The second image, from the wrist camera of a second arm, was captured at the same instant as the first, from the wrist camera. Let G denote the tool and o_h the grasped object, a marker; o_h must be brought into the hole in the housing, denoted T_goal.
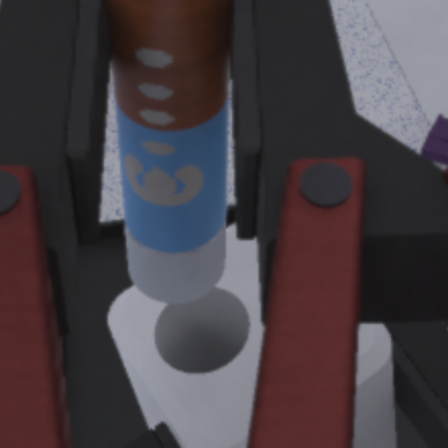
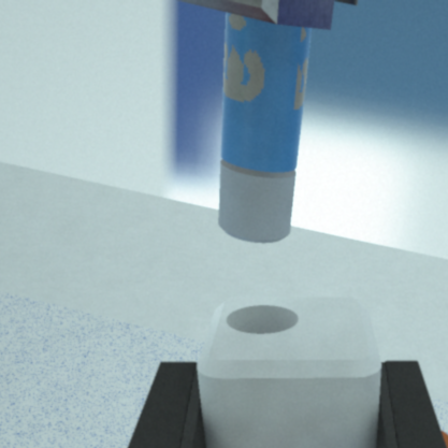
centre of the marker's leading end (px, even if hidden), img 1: (177, 265)
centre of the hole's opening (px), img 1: (202, 329)
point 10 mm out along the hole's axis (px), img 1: (192, 294)
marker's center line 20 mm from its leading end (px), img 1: (174, 177)
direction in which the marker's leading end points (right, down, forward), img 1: [-0.09, 0.72, 0.69]
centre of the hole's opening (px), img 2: (262, 318)
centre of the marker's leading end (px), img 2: (254, 231)
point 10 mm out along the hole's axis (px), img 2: (260, 271)
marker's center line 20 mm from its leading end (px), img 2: (262, 119)
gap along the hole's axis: 17.7 mm
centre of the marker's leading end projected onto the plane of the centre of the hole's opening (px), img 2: (258, 317)
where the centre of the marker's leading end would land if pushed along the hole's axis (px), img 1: (195, 328)
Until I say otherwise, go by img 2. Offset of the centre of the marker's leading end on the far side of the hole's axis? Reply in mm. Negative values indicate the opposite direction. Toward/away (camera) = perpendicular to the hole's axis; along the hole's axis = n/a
0.7
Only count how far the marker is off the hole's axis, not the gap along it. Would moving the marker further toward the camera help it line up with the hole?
Yes
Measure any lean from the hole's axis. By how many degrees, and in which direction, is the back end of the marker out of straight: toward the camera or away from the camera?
4.2°, toward the camera
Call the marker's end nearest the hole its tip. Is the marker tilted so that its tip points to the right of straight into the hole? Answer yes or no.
no
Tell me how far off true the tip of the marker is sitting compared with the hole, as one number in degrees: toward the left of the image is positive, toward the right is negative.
6.8°
